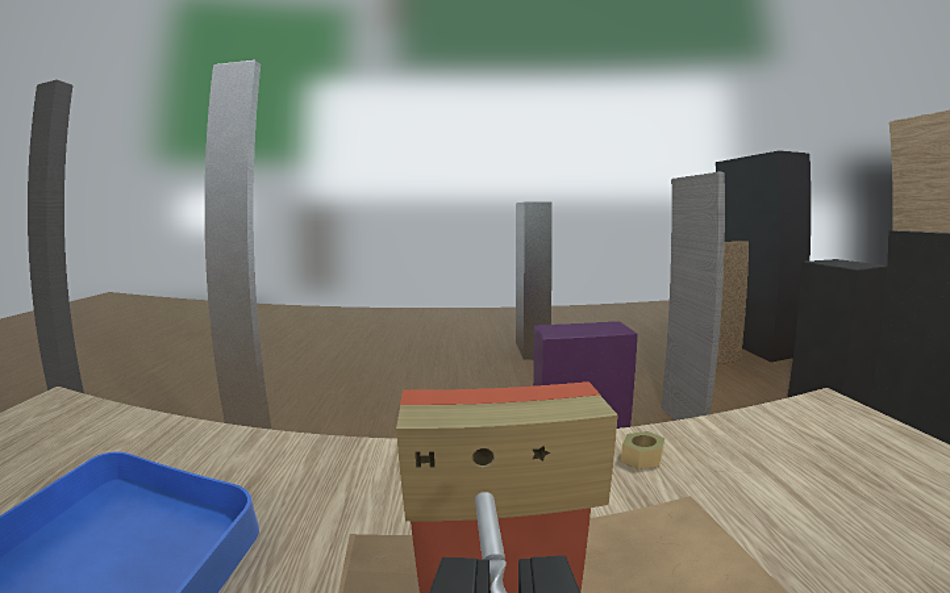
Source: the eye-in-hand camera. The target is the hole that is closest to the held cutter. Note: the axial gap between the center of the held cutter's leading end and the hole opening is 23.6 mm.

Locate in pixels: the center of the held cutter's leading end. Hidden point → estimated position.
[484, 498]

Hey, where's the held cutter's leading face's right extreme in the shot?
[491, 497]

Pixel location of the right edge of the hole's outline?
[493, 456]

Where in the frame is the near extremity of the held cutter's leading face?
[483, 492]

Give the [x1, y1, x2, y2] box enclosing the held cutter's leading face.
[476, 492, 491, 503]

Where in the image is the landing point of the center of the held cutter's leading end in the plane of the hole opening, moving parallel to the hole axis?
[477, 458]

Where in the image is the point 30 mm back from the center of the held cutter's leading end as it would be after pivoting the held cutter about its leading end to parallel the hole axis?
[497, 567]

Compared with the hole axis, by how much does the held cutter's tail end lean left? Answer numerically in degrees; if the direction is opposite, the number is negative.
+1

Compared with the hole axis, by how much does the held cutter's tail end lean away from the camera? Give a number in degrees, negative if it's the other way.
+2

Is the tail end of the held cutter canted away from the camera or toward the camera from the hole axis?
Away

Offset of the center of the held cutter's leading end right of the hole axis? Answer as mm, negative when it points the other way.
-2
